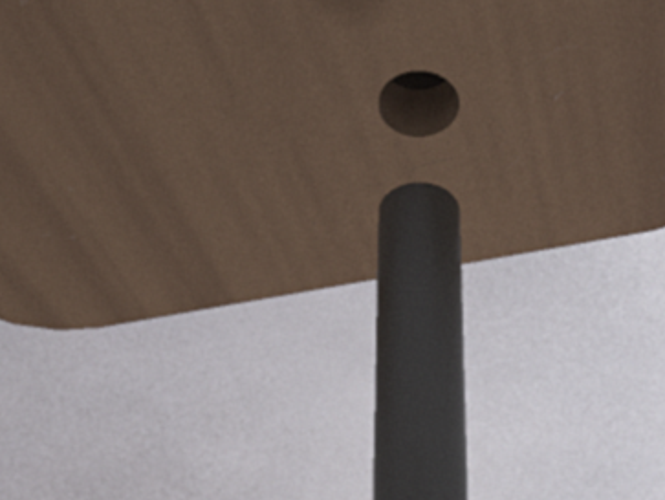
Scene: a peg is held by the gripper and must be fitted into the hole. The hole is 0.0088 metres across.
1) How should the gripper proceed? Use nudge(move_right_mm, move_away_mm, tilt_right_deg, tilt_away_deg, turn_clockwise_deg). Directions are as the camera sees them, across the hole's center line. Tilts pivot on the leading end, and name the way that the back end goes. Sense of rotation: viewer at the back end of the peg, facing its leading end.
nudge(0.0, 0.0, 0, 0, 0)
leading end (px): [419, 213]
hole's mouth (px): [418, 104]
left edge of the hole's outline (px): [377, 105]
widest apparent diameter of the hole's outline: 82 px
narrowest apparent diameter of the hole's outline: 67 px
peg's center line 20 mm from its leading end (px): [419, 372]
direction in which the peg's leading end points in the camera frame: [0.00, -0.87, 0.49]
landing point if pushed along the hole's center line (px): [418, 104]
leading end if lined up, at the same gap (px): [419, 213]
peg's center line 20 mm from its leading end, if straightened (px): [419, 372]
